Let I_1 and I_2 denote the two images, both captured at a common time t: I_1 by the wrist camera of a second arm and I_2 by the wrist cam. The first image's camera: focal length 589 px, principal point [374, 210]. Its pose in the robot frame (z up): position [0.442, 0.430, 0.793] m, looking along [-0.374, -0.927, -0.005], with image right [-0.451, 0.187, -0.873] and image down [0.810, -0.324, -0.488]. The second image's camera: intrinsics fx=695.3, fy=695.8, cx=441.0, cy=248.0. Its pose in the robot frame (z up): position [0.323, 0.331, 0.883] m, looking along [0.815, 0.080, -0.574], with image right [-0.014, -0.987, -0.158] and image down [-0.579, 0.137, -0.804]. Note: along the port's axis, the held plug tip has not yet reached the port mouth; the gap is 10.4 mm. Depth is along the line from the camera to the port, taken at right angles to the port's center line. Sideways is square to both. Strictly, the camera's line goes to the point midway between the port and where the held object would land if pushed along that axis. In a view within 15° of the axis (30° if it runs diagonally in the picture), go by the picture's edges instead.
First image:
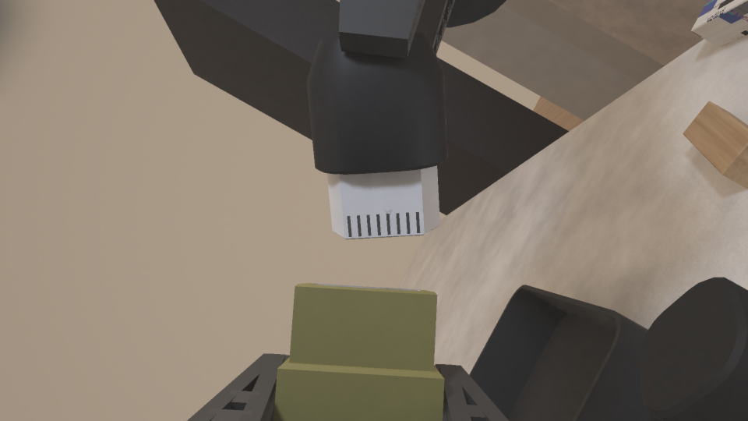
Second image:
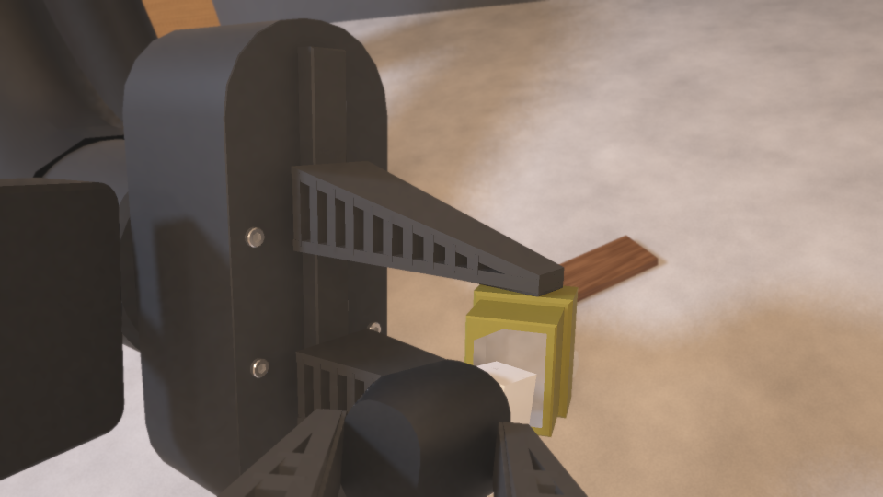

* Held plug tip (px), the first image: [386, 227]
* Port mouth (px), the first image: [366, 287]
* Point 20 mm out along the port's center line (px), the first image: [373, 171]
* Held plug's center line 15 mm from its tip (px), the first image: [379, 139]
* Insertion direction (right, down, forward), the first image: [-0.06, 0.99, -0.11]
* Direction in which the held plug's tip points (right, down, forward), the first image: [0.07, 0.97, 0.23]
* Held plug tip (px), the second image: [496, 413]
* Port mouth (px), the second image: [508, 377]
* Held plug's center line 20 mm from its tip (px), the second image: [427, 442]
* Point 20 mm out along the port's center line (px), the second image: [484, 422]
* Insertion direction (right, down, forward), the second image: [0.28, -0.19, 0.94]
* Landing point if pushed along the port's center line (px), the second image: [507, 390]
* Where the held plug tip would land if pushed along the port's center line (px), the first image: [382, 288]
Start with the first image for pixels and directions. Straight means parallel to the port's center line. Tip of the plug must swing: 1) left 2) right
1
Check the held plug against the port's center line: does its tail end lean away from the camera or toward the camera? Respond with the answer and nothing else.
Toward
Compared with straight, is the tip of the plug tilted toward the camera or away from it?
The tip is tilted 20° away from the camera.
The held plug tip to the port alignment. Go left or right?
Left
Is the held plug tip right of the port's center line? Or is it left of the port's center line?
Right
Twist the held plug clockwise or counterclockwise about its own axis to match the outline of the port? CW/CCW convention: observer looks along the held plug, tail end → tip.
Counterclockwise
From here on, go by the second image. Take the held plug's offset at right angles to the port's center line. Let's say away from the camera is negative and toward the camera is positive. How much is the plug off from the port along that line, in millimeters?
-2.5 mm
